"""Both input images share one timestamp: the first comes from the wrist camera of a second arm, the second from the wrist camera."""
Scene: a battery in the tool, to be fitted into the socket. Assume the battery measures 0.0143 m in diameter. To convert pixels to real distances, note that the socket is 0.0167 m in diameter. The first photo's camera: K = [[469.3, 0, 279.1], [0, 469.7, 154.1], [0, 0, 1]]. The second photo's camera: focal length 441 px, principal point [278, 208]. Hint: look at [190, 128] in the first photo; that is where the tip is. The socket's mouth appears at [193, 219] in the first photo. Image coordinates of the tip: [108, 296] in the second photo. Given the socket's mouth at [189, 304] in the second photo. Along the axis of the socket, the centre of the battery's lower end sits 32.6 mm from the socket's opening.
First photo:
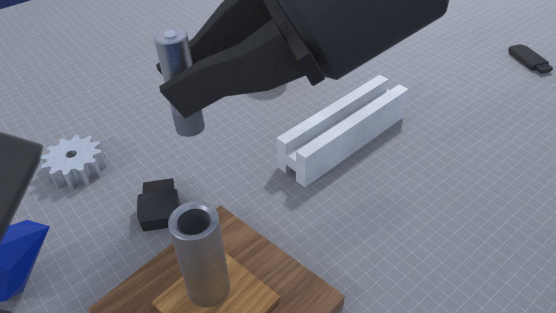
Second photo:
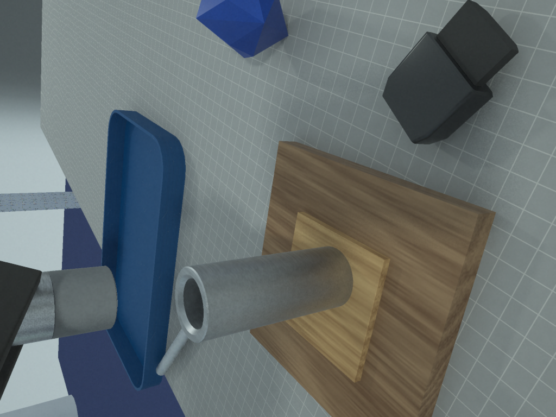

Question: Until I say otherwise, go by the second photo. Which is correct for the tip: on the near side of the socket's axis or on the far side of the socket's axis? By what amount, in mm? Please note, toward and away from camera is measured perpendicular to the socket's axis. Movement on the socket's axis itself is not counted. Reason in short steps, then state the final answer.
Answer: The second photo: tip at [108, 296], socket at [189, 304]
The first photo: tip at [190, 128], socket at [193, 219]
Let g be the gap along the axis, d the offset away from the second photo's camera, and s the offset downward in the second photo
s ≈ -5.9 mm
In the second photo it looks 17.7 mm out along the axis: 0.92 g + 0.4 d + 0.01 s = 17.7
In the first photo it looks 43.9 mm out along the axis: 0.65 g - 0.67 d - 0.34 s = 43.9
Solving: g = 32.7 mm, d = -30.8 mm
Answer: near side, 30.8 mm
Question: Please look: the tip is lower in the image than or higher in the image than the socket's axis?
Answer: higher
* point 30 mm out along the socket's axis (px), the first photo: [183, 176]
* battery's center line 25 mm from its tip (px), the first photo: [181, 85]
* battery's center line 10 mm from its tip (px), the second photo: [61, 303]
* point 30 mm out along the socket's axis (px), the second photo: [93, 323]
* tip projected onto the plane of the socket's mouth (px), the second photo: [231, 276]
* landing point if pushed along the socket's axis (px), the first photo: [199, 174]
